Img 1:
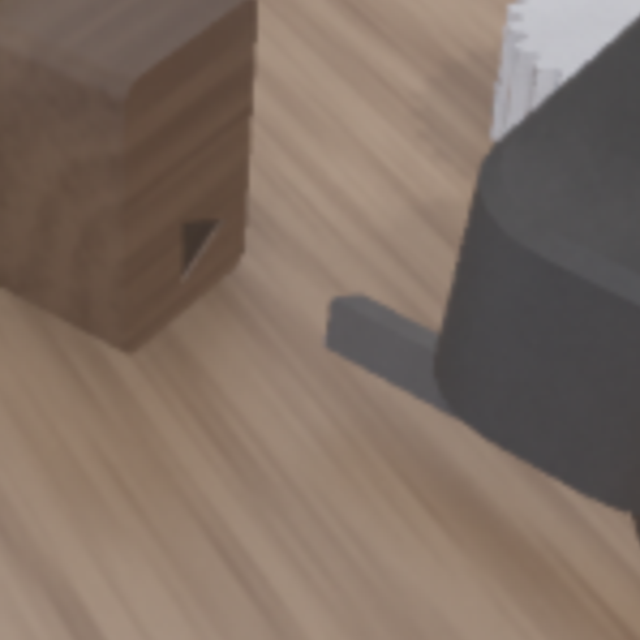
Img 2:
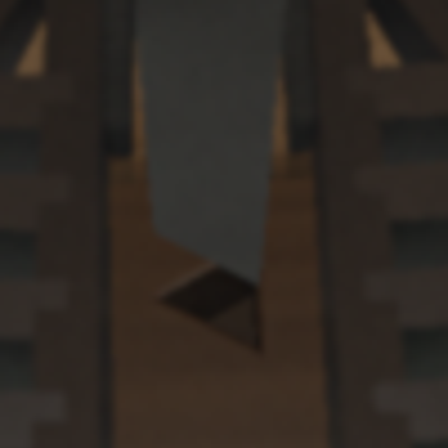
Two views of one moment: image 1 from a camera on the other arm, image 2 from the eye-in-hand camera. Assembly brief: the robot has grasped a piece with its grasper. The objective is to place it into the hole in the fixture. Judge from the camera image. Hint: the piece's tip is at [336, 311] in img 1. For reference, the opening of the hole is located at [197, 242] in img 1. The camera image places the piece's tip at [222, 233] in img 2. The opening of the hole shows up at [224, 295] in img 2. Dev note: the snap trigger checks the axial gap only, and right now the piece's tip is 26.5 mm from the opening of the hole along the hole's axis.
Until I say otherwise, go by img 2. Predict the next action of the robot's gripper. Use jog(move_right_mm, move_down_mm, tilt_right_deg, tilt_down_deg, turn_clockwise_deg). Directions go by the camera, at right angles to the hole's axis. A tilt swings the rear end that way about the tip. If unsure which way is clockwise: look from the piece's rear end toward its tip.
jog(-0.1, 0.3, -1, 2, 0)
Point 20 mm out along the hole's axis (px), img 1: [301, 292]
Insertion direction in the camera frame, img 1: [-0.74, -0.41, 0.53]
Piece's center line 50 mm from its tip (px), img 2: [226, 28]
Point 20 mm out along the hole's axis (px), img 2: [222, 252]
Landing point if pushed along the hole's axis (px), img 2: [224, 292]
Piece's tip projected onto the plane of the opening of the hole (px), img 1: [196, 243]
